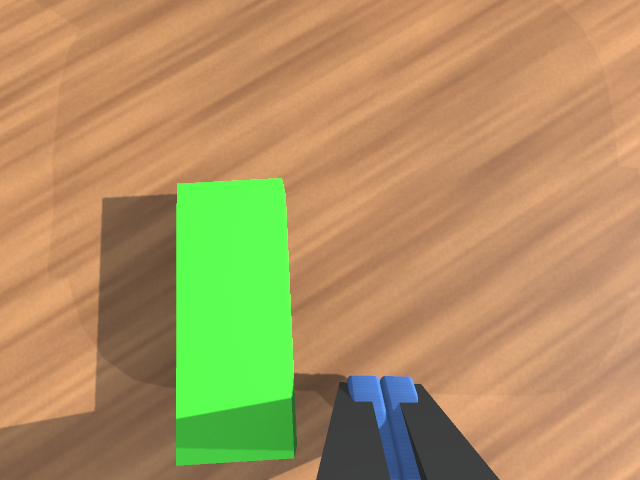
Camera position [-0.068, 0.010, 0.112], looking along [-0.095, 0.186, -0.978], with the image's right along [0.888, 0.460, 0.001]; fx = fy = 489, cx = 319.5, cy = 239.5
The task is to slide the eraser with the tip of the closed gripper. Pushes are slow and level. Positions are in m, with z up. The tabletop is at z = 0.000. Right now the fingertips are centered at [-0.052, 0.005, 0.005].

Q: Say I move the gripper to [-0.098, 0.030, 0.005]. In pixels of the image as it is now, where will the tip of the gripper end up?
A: [243, 200]

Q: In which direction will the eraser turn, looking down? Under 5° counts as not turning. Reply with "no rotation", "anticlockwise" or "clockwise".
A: anticlockwise
